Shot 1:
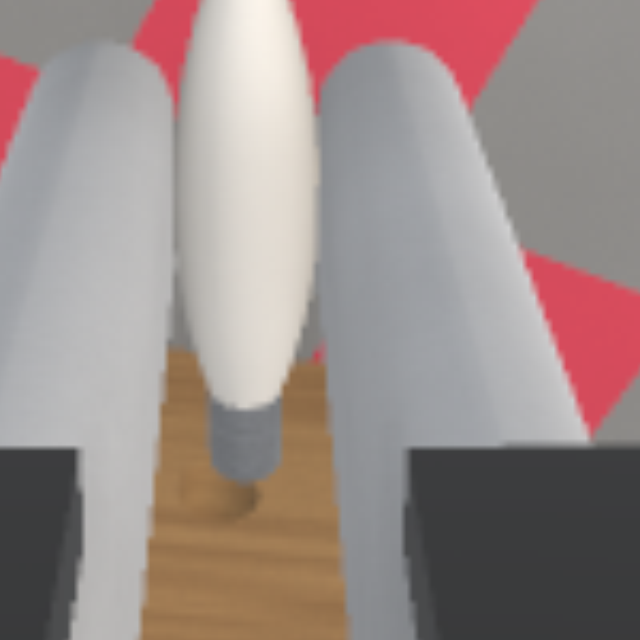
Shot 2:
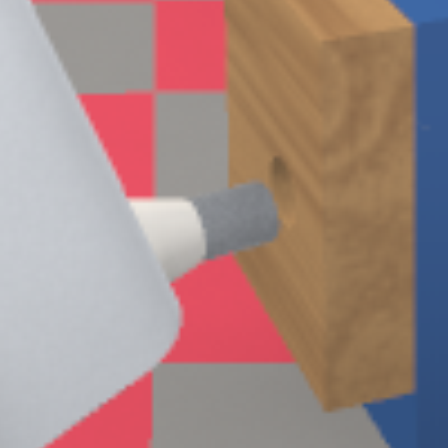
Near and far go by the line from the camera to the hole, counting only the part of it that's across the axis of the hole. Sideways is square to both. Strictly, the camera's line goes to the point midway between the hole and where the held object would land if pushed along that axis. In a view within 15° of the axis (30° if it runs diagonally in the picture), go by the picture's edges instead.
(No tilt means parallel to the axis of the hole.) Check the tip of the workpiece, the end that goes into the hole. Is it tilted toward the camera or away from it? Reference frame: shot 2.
Away from it

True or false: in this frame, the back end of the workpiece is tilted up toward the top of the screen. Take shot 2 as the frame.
False

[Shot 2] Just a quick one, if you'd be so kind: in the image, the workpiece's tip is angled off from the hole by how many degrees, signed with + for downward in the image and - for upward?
-4°

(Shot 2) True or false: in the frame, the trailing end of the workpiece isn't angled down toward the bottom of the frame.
False

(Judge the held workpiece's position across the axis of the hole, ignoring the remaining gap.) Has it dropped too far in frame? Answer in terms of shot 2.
Yes

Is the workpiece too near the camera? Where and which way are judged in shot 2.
No
